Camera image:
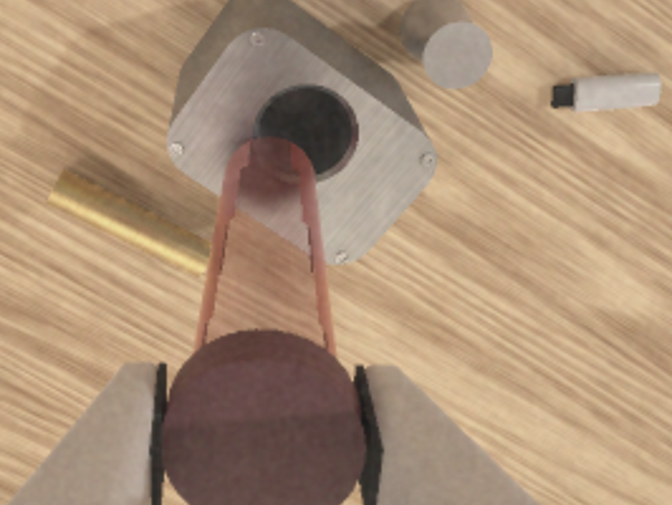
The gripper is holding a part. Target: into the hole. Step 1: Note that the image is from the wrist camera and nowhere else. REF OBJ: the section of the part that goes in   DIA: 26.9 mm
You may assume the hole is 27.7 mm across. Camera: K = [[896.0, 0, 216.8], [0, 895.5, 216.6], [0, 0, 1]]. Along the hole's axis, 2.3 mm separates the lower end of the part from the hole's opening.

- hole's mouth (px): (305, 135)
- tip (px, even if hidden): (269, 179)
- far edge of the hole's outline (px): (311, 178)
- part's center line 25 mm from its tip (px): (268, 209)
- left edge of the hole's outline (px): (258, 142)
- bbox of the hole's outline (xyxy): [257, 90, 352, 179]
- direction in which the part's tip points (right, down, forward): [0.06, -0.36, 0.93]
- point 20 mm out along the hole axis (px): (310, 161)
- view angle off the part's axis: 18.5 degrees
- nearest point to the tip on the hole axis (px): (305, 138)
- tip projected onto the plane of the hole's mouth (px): (268, 176)
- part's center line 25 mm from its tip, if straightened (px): (272, 216)
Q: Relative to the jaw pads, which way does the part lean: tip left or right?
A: right
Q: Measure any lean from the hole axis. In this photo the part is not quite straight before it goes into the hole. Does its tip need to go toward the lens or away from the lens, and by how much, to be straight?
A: Toward the lens, 5.1°
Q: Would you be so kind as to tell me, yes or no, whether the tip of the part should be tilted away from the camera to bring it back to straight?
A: No
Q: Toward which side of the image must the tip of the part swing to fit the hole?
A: Left
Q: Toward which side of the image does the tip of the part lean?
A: Right
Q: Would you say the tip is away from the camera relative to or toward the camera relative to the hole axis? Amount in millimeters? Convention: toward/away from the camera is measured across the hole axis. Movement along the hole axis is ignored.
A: 11.2 mm away
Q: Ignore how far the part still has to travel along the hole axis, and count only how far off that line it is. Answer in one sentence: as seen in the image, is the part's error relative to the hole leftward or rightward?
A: Its error is leftward.
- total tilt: 5.4 degrees
